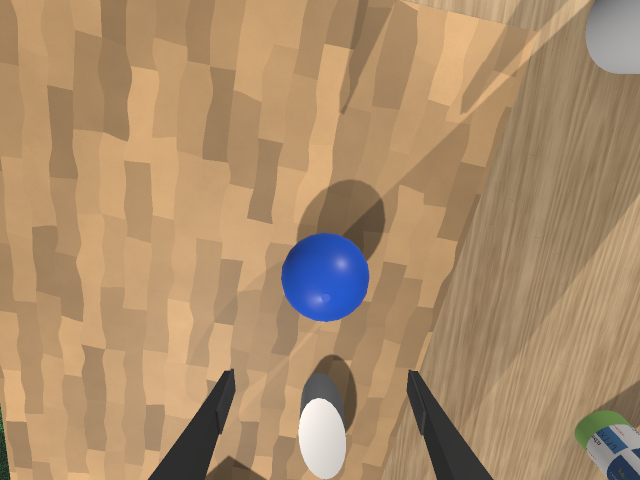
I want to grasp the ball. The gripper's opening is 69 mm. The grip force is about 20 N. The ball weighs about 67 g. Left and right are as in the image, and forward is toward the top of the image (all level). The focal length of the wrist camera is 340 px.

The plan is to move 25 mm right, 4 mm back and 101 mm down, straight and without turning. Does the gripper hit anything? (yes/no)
yes
